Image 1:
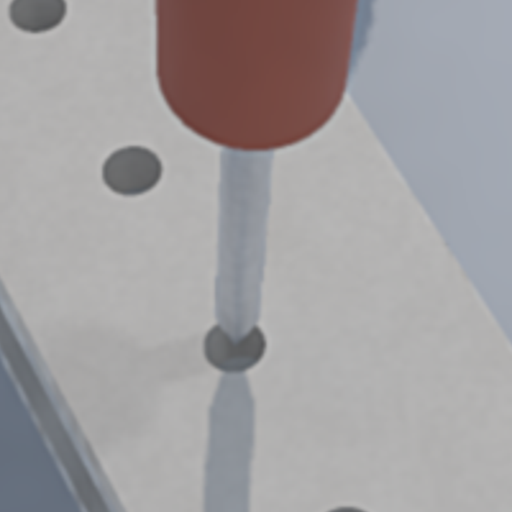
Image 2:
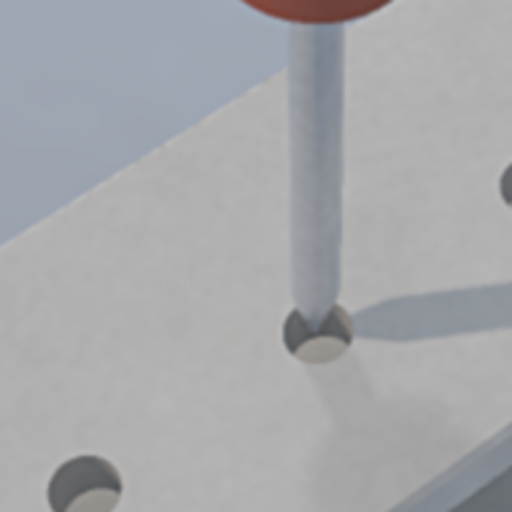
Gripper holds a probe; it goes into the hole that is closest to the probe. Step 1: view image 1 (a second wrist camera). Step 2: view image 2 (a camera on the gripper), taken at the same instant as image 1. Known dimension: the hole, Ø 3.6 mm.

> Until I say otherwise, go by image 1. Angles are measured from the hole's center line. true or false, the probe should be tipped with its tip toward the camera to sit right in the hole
true

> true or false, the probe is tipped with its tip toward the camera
false

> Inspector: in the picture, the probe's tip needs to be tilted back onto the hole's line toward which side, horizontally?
Right
